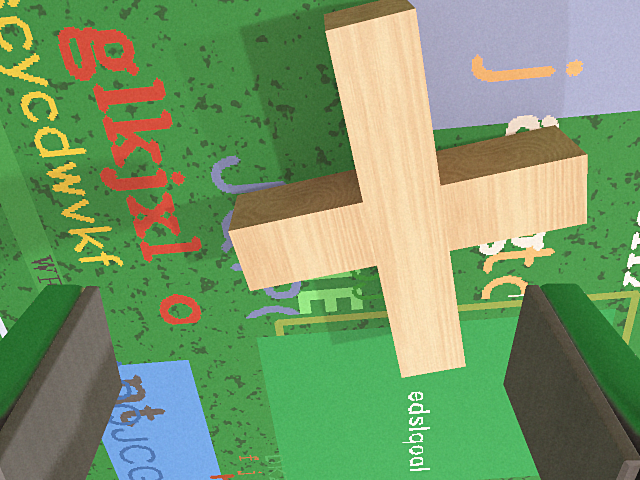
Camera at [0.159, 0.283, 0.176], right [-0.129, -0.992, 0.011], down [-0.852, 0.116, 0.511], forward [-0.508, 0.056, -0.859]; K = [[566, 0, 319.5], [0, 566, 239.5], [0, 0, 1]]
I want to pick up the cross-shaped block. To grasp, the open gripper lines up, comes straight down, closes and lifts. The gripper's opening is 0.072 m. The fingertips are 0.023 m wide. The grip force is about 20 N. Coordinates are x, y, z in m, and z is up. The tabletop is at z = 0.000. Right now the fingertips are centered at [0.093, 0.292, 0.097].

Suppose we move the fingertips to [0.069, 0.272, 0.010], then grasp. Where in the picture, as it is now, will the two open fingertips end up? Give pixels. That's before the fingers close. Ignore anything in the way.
[273, 213] and [489, 213]

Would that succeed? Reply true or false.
false

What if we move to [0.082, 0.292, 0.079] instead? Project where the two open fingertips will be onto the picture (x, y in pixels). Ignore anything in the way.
[153, 320] and [485, 319]

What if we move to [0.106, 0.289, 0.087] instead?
[120, 244] and [514, 243]

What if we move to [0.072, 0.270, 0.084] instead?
[260, 361] and [591, 360]

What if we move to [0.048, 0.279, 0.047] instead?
[256, 338] and [499, 337]
